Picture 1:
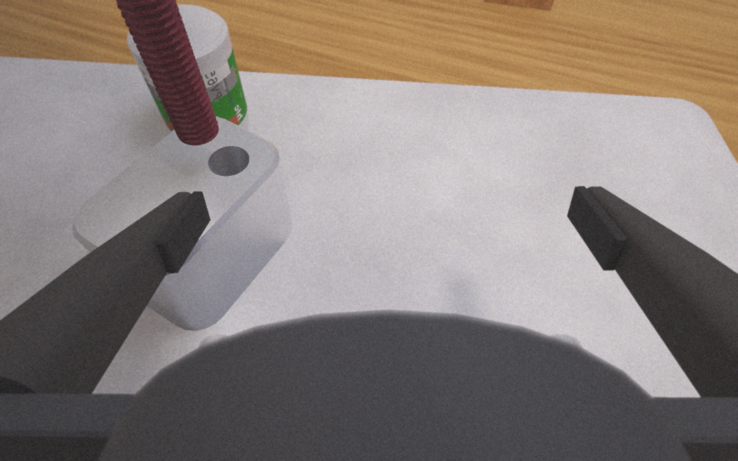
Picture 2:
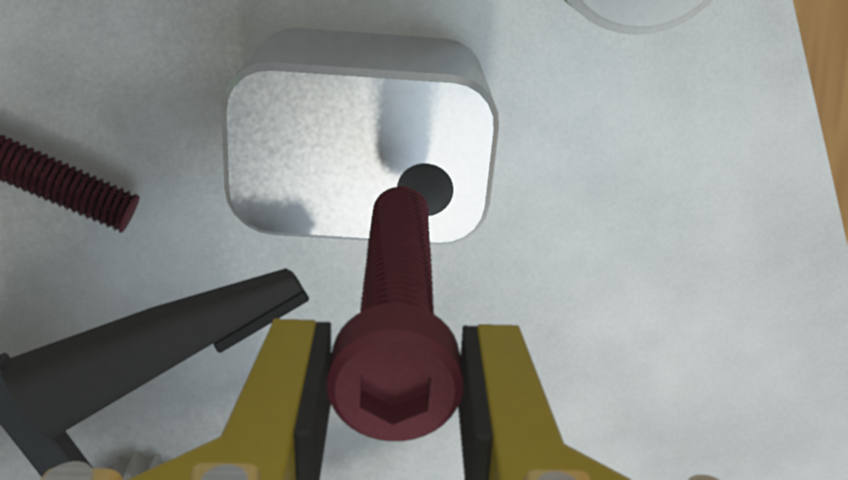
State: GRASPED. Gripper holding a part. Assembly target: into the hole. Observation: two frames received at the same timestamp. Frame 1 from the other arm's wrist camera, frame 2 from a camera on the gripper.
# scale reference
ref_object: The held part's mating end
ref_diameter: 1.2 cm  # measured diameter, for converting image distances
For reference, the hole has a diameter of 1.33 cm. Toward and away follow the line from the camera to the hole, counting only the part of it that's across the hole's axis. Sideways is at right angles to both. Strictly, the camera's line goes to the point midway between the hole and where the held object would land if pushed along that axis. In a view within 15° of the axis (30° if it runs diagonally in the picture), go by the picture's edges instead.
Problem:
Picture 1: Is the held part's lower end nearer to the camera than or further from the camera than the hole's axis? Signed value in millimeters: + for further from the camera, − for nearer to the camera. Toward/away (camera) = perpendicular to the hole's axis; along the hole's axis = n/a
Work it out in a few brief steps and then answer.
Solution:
Picture 1: tip at [198, 131], hole at [228, 160]
Picture 2: tip at [400, 211], hole at [425, 190]
Let g be the gap along the axis, d the offset away from picture 1's camera, and s the offset to the right in picture 1
s ≈ -5.4 mm
In picture 1 it looks 10.0 mm out along the axis: 0.7 g + 0.71 d + 0.02 s = 10.0
In picture 2 it looks 4.1 mm out along the axis: 0.37 g - 0.7 d + 0.61 s = 4.1
Solving: g = 16.4 mm, d = -1.9 mm
Answer: -1.9
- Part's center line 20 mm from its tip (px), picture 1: [174, 72]
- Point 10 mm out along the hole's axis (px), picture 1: [221, 138]
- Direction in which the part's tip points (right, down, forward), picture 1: [-0.04, 0.55, 0.84]
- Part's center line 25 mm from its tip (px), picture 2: [398, 266]
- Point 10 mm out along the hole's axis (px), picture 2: [425, 207]
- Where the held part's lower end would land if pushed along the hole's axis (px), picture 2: [400, 182]
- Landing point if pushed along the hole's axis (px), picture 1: [213, 169]
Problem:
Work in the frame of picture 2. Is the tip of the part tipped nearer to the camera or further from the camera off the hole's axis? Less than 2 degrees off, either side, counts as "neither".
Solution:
neither
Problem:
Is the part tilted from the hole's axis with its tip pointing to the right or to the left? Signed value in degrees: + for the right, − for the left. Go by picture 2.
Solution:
0
